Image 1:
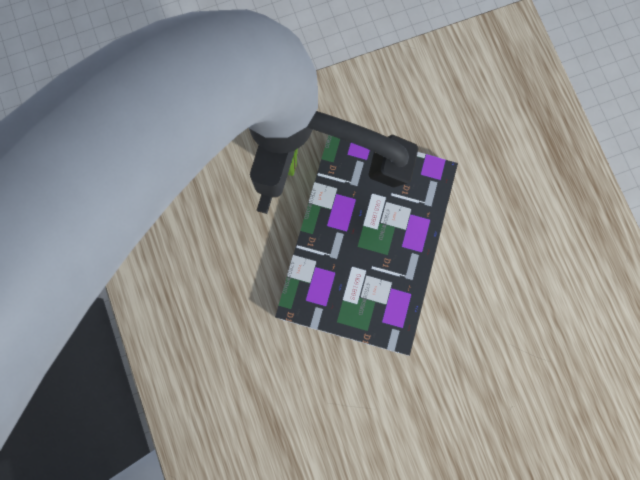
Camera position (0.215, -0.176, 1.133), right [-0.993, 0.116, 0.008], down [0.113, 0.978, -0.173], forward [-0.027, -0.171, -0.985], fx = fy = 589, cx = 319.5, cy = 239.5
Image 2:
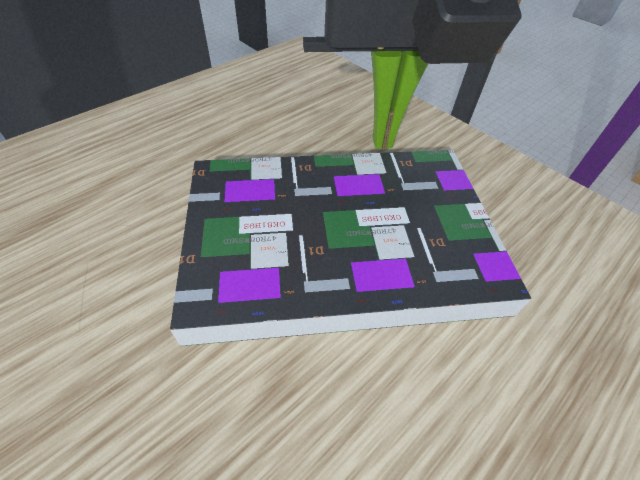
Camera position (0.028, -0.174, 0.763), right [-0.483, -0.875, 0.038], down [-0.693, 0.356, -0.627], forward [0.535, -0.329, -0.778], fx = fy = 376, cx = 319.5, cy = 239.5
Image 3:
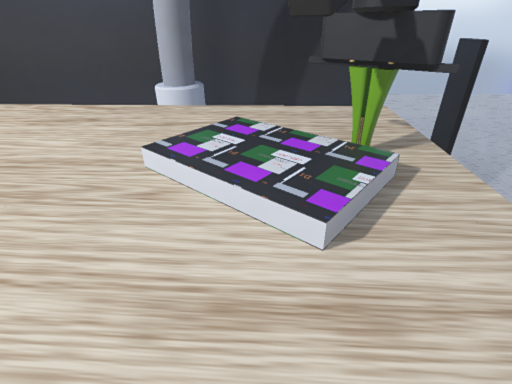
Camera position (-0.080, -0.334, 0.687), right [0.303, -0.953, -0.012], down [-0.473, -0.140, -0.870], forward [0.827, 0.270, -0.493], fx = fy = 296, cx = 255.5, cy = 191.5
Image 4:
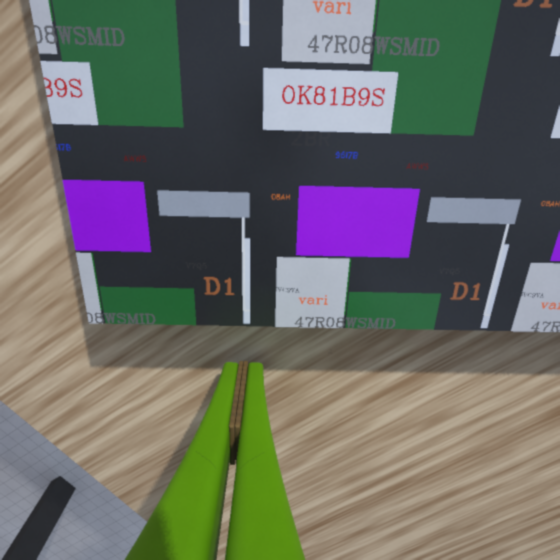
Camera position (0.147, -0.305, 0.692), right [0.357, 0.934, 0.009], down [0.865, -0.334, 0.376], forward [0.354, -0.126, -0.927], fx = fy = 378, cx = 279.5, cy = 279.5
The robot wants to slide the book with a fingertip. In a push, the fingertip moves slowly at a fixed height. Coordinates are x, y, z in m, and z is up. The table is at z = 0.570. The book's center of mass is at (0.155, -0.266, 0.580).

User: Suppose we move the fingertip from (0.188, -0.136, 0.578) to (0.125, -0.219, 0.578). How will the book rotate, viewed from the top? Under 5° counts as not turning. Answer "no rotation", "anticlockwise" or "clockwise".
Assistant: anticlockwise
